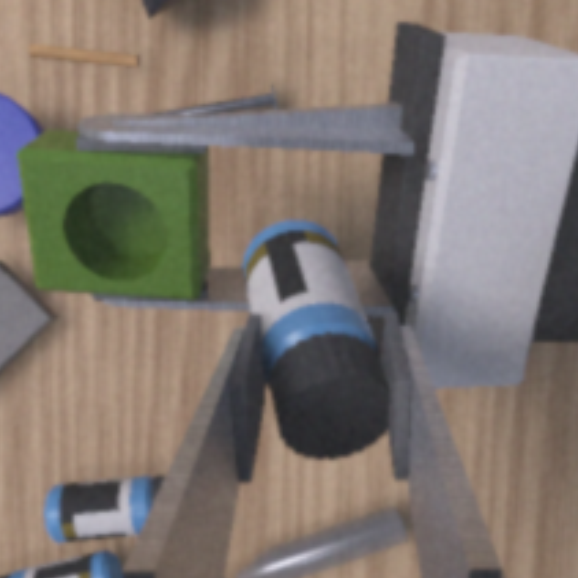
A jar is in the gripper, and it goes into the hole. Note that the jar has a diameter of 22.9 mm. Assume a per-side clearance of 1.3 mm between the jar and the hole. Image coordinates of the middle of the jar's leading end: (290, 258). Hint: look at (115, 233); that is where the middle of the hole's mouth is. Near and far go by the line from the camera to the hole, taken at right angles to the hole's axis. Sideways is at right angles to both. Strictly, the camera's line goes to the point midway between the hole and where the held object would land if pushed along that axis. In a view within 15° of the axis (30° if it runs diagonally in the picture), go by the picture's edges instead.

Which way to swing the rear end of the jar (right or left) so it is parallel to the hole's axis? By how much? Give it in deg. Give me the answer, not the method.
left, 15 degrees
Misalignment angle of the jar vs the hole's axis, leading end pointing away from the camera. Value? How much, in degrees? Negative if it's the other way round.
-5
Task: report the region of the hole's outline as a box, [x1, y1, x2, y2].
[63, 182, 167, 281]
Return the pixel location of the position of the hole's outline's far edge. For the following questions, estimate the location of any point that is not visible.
(100, 276)
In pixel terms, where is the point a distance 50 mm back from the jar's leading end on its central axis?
(334, 408)
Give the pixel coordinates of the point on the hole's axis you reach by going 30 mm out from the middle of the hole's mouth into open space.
(78, 284)
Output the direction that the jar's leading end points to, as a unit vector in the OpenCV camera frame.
[-0.19, -0.66, 0.73]
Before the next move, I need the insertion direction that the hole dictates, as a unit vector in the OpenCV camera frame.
[0.01, -0.51, 0.86]
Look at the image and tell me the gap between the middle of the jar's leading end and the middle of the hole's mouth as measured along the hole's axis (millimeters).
10.2 mm
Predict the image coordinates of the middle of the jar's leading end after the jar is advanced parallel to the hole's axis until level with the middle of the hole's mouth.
(292, 242)
